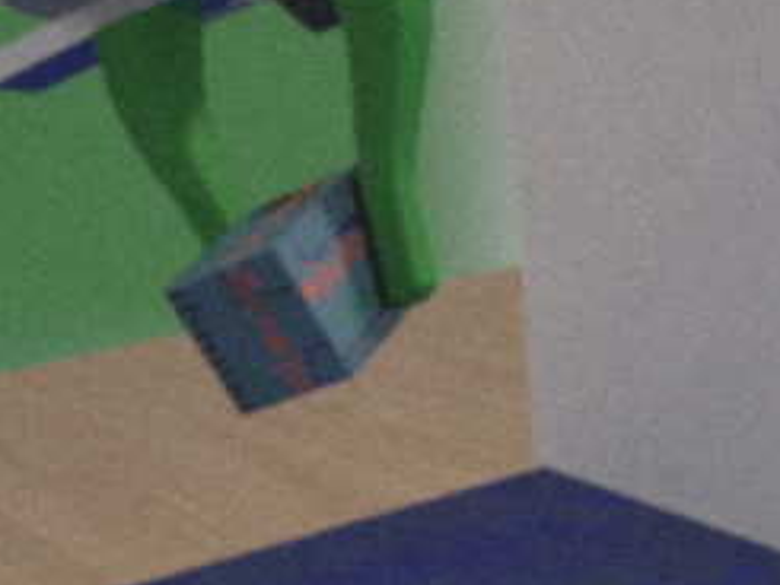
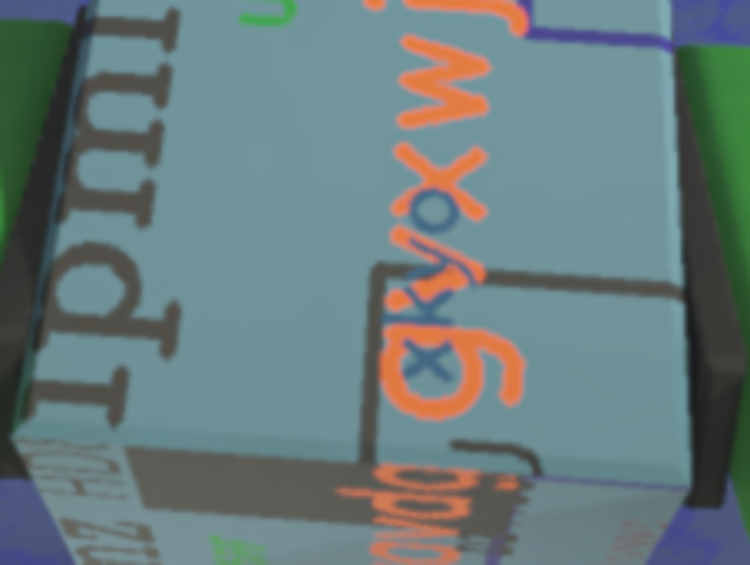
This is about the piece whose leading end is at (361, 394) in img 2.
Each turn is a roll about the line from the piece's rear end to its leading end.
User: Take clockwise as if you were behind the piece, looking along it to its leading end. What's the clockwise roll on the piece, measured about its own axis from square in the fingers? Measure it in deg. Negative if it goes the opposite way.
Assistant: 2
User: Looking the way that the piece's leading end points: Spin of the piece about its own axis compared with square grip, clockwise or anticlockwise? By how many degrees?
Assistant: clockwise, 2°
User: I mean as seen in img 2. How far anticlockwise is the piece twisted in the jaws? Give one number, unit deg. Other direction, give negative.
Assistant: -2
